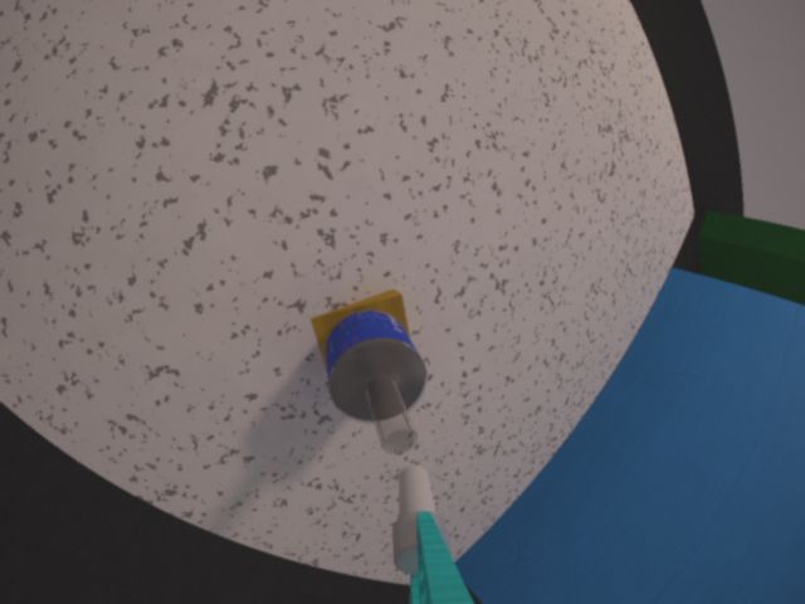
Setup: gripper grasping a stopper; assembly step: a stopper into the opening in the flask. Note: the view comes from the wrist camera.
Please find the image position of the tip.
(413, 476)

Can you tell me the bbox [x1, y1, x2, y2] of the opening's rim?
[384, 429, 413, 452]

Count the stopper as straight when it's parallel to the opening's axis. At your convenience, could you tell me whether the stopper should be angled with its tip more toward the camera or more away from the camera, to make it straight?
Toward

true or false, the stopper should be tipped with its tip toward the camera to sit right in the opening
true

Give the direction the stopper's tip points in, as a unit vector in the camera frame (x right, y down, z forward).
[-0.05, -0.22, 0.97]

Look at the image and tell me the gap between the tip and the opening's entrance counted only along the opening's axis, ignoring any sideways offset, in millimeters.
22.1 mm

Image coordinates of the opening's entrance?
(399, 441)

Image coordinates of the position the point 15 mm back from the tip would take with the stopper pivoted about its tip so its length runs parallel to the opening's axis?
(423, 505)

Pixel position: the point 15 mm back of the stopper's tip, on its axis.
(416, 502)

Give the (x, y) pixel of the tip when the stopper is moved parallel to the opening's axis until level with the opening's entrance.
(399, 441)

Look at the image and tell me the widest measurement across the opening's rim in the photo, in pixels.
30 px

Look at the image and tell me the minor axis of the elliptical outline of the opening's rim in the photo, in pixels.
21 px

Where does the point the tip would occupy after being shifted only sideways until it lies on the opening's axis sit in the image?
(412, 476)

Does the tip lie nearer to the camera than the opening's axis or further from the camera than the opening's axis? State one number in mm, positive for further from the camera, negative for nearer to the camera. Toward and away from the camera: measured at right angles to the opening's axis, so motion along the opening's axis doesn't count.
0.0
